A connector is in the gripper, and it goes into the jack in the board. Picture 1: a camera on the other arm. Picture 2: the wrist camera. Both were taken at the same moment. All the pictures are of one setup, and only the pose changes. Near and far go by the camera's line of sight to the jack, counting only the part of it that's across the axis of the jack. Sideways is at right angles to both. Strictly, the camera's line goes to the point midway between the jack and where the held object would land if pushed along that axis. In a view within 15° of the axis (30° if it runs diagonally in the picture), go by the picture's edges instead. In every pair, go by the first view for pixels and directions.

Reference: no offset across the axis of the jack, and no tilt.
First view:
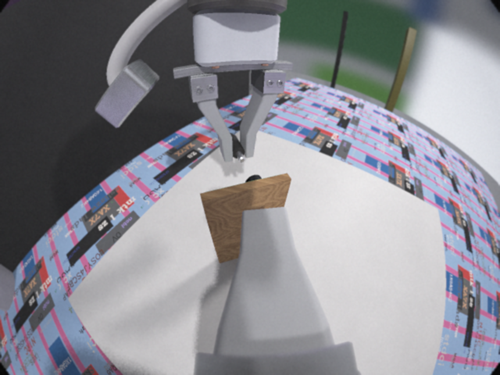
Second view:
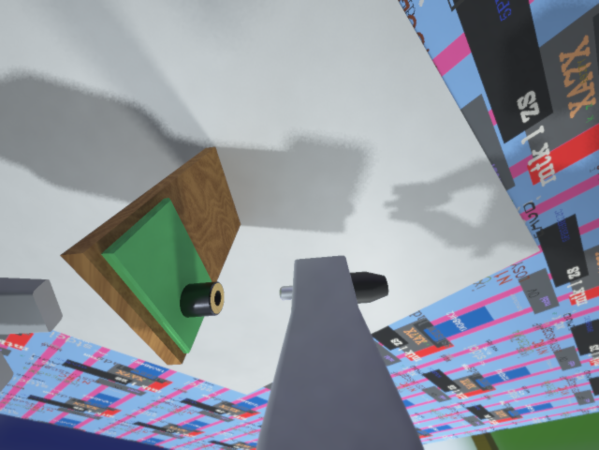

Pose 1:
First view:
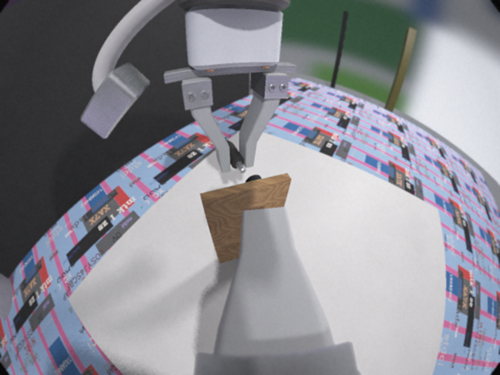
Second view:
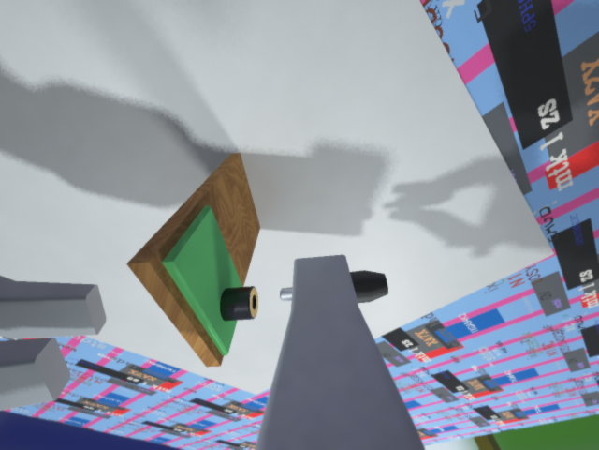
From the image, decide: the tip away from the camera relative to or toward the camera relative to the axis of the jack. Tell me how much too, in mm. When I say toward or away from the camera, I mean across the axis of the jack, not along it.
toward, 1 mm
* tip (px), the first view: (243, 171)

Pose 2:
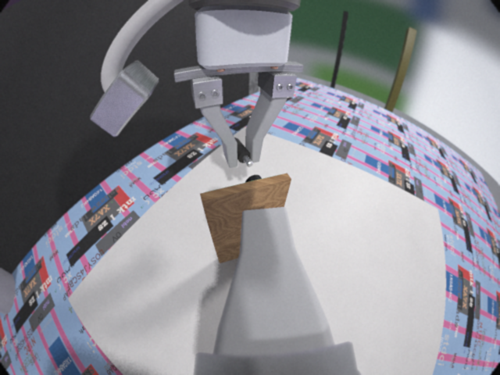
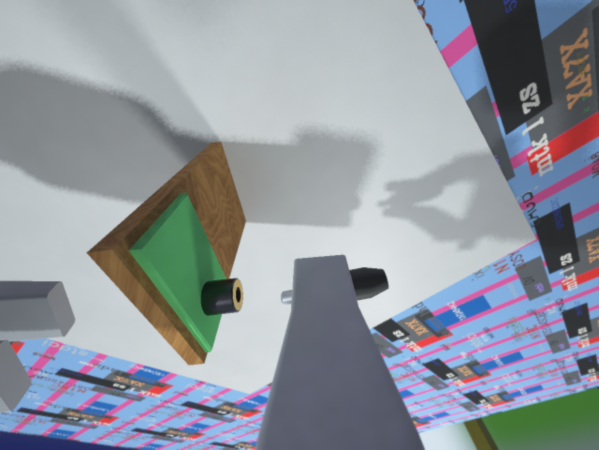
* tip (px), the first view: (250, 164)

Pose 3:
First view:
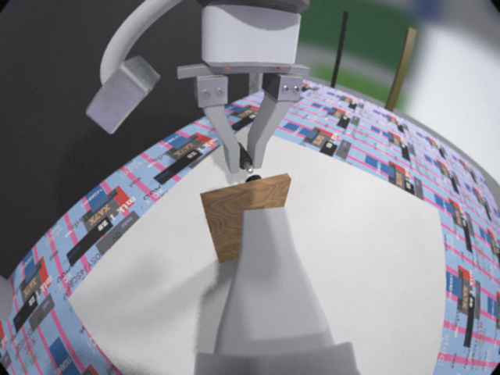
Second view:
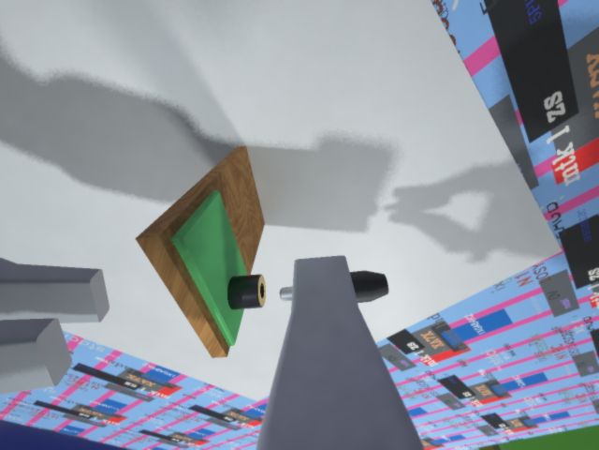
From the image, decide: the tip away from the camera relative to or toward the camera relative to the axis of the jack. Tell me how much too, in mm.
toward, 1 mm
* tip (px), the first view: (251, 172)

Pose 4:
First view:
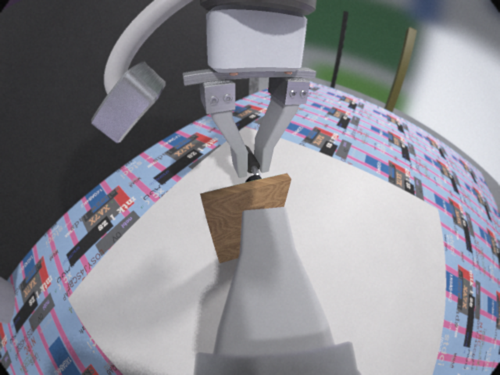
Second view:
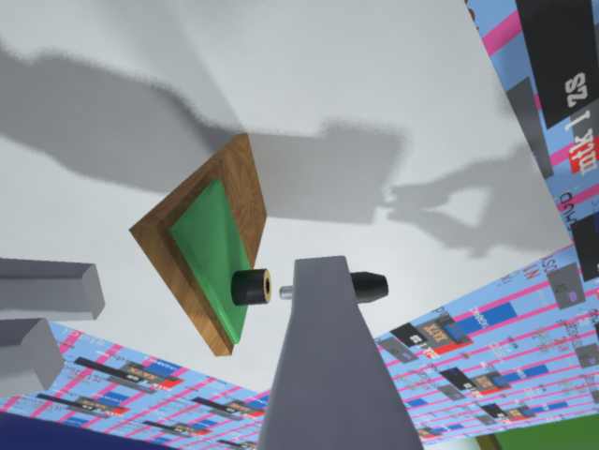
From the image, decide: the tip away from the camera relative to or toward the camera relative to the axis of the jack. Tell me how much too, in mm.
away, 3 mm
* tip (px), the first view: (258, 176)

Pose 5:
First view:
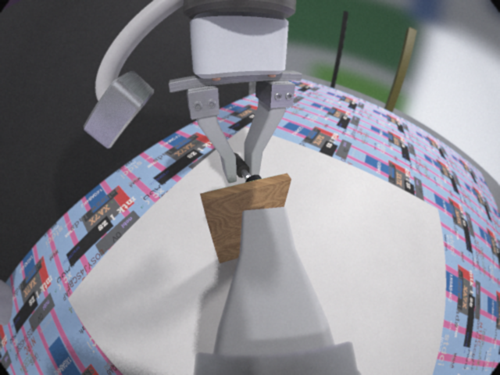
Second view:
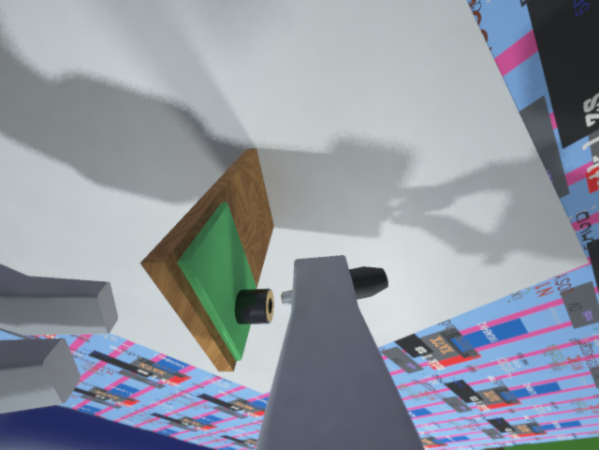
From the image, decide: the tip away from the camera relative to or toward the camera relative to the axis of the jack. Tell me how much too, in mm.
away, 1 mm
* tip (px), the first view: (248, 178)
